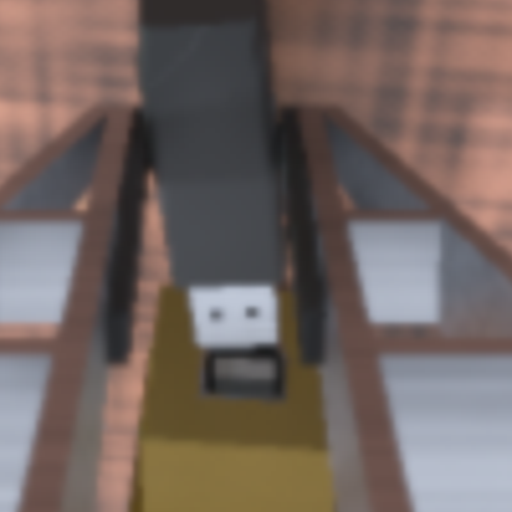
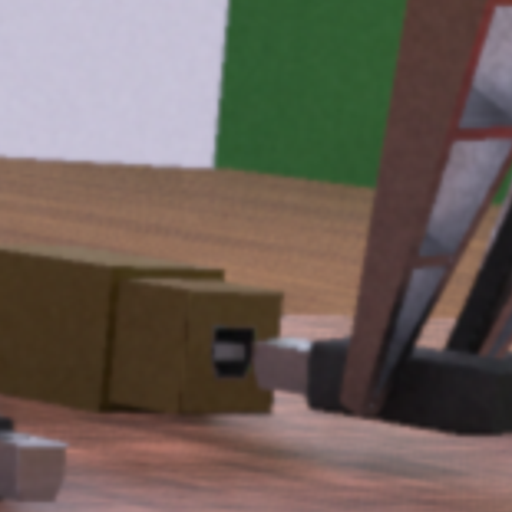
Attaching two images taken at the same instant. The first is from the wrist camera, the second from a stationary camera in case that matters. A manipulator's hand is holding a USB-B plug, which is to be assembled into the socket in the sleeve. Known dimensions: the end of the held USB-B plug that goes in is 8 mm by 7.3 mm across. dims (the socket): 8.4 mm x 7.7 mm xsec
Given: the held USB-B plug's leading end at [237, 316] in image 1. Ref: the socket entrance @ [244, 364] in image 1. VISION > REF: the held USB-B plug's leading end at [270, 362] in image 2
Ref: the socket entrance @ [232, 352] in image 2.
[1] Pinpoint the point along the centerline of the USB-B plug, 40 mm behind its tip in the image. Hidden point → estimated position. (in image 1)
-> [204, 47]
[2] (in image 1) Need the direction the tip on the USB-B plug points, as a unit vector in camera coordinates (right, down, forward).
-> [0.08, 0.74, 0.67]
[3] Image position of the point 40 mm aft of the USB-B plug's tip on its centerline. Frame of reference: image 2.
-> [475, 396]
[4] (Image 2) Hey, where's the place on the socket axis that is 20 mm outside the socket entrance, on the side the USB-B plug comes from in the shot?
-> [323, 368]
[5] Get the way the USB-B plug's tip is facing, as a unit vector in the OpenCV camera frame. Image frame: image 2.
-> [-0.66, -0.15, 0.74]
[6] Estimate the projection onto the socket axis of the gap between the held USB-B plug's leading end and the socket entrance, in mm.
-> 8 mm
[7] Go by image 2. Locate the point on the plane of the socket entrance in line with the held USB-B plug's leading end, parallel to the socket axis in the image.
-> [236, 356]
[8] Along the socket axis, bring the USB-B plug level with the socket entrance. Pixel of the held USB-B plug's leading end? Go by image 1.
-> [237, 358]
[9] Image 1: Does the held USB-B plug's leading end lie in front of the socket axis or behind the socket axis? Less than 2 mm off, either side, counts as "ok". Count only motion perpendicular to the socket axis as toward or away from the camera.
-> ok
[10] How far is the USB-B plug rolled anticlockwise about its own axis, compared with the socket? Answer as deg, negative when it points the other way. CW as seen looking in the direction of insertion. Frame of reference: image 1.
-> 4
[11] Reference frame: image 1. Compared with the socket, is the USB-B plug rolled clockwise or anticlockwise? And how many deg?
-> anticlockwise, 4°
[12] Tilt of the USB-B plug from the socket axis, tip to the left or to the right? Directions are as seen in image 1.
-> right
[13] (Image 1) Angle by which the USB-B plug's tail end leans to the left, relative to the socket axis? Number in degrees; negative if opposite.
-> 5
